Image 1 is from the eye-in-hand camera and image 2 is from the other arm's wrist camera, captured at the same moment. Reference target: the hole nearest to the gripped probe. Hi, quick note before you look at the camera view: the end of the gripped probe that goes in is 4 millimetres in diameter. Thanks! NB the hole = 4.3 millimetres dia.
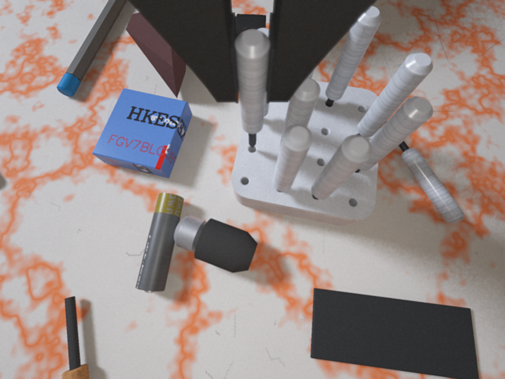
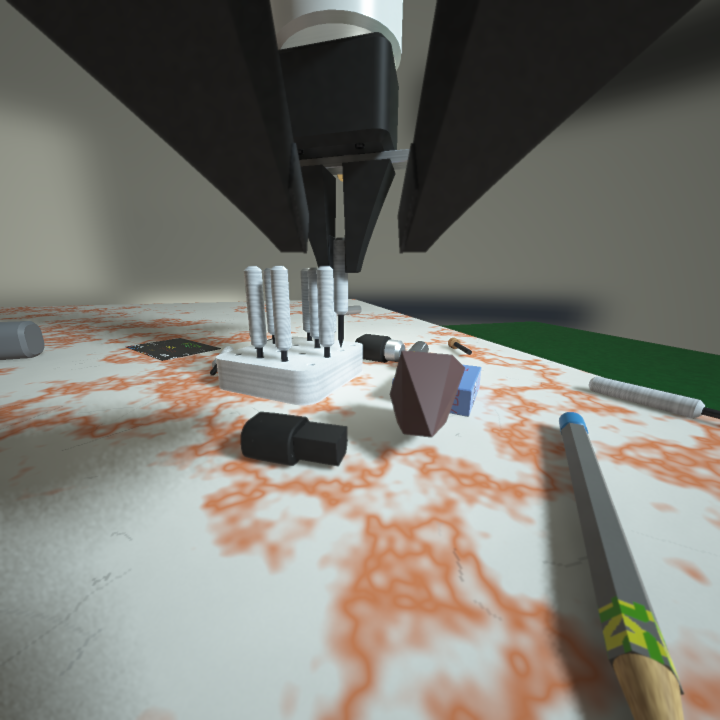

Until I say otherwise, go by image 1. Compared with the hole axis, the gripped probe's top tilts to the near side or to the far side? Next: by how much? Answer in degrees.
Near side, 3°

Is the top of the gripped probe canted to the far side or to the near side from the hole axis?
Near side

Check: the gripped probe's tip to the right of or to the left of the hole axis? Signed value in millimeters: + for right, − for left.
0
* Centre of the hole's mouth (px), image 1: [252, 148]
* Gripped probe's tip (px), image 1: [252, 147]
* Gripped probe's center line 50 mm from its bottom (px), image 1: [252, 88]
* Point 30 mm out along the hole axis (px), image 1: [252, 117]
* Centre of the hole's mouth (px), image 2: [340, 350]
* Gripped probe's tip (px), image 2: [340, 347]
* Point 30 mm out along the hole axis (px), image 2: [340, 306]
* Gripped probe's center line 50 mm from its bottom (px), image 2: [340, 272]
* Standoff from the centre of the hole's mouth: 2 mm
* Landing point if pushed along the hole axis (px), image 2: [341, 350]
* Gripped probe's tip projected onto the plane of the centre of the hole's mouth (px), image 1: [252, 149]
